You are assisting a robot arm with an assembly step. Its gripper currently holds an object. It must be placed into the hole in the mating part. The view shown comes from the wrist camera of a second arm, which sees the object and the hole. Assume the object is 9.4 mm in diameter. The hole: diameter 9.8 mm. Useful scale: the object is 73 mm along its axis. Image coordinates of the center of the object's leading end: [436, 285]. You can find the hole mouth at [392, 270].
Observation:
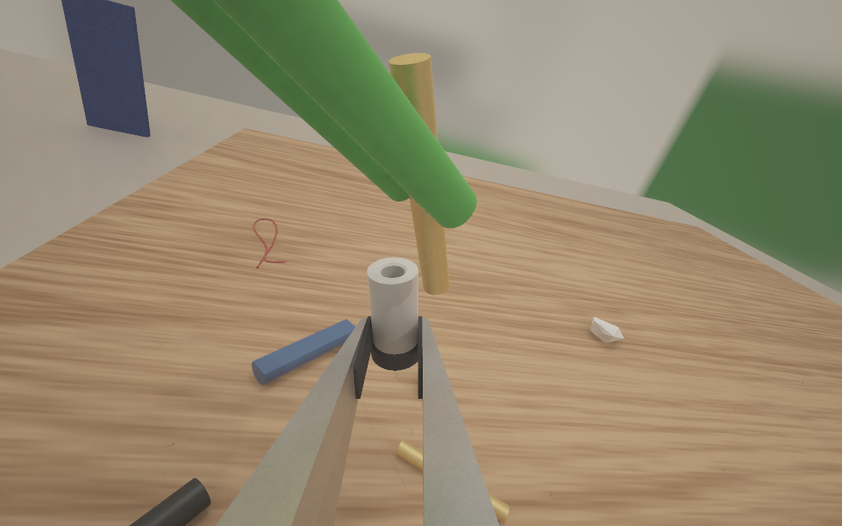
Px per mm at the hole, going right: 2.5
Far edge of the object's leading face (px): [435, 276]
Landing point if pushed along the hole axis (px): [435, 292]
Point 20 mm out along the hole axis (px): [390, 224]
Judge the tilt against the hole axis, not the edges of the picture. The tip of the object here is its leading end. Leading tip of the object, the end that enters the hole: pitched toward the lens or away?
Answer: Away
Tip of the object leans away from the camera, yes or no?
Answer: Yes
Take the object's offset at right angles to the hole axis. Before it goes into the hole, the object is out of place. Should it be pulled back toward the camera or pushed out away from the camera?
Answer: Pushed out
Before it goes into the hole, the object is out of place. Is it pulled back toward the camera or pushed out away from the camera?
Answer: Pulled back
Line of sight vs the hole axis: 58°
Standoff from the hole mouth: 0.003 m
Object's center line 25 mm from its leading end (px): [429, 229]
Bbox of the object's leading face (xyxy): [423, 276, 449, 295]
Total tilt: 13°
